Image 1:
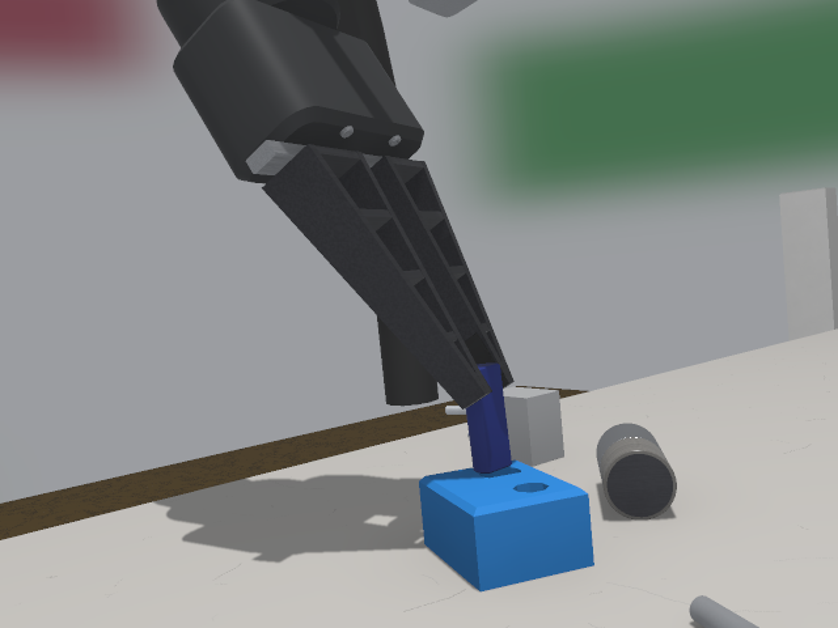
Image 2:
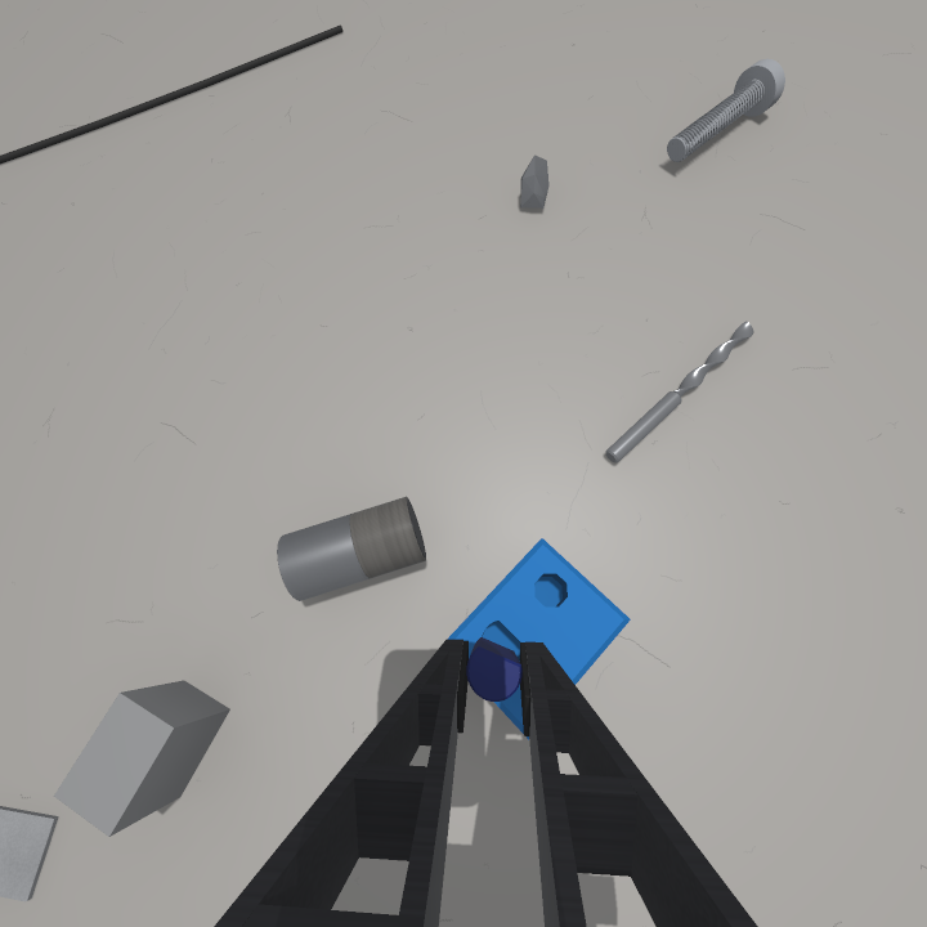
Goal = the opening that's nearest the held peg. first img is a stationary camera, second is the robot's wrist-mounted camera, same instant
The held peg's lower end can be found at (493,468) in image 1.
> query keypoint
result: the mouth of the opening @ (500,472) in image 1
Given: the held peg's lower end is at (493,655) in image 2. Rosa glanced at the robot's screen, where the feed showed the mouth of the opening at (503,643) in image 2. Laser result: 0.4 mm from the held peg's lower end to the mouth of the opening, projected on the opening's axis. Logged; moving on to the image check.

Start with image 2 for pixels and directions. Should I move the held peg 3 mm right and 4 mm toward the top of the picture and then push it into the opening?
No. Twist the held peg 22.6° clockwise, as seen from its back end. Then make that move, and slide it straight in.
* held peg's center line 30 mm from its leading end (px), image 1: (482,385)
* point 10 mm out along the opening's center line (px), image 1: (497,444)
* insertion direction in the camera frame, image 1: [0.09, 0.99, 0.06]
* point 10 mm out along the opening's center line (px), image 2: (503,644)
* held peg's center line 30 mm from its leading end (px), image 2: (494,667)
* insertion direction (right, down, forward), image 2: [0.06, 0.32, 0.95]
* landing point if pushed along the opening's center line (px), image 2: (493,655)
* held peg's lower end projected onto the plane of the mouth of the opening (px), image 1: (493,469)
